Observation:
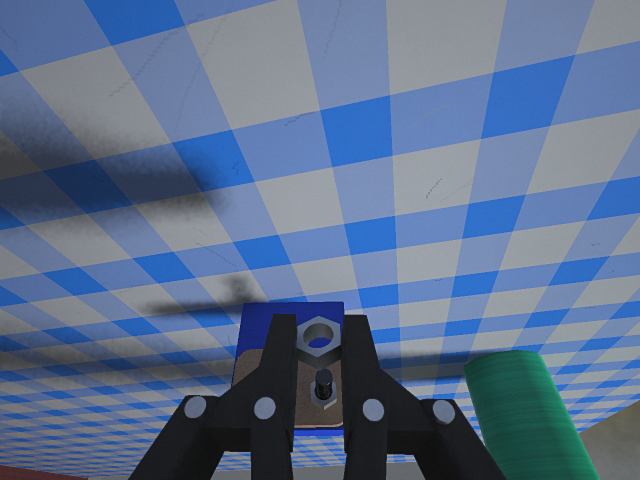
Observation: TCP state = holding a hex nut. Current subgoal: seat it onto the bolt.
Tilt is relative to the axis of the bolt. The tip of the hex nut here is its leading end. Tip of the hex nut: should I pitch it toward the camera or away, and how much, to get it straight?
Away, 12°

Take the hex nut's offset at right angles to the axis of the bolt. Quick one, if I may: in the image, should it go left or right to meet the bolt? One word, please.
right

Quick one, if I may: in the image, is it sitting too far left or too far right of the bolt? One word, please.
left

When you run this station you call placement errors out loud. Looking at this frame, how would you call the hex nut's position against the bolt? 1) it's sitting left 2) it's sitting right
1

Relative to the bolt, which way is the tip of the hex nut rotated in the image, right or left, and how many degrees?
Right, 7 degrees

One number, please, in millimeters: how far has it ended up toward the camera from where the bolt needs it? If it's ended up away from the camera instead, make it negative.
+11.3 mm
